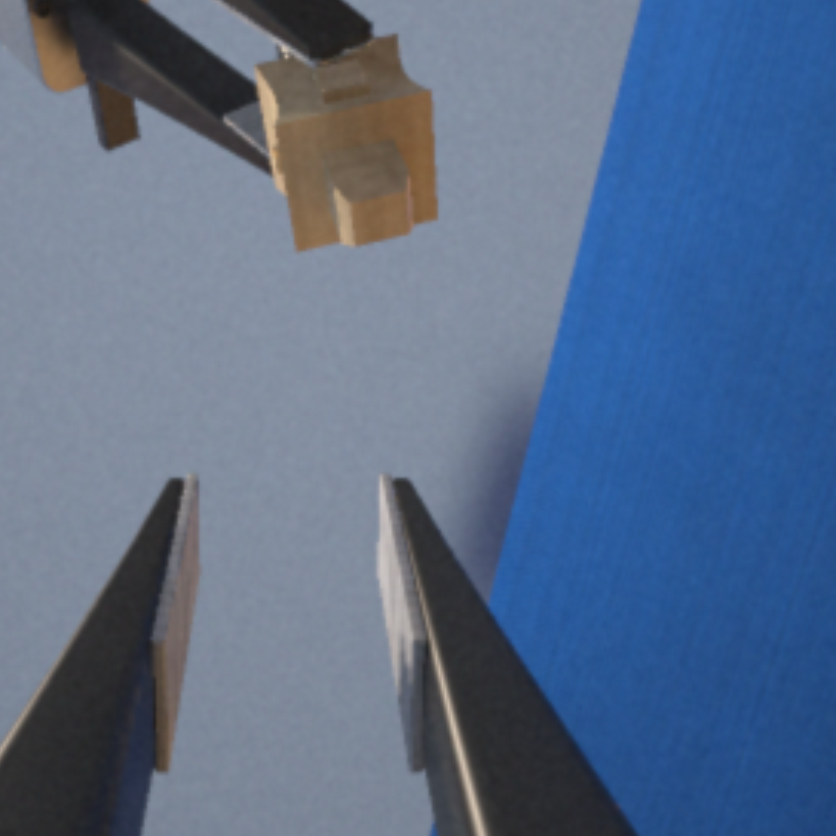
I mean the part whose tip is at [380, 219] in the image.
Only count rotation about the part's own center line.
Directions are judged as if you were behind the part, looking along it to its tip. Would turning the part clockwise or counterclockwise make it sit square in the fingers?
Counterclockwise
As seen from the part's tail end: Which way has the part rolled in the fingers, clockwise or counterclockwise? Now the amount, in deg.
5° clockwise
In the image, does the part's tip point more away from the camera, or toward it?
Toward
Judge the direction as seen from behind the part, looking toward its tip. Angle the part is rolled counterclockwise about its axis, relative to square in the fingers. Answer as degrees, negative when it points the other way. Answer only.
-5
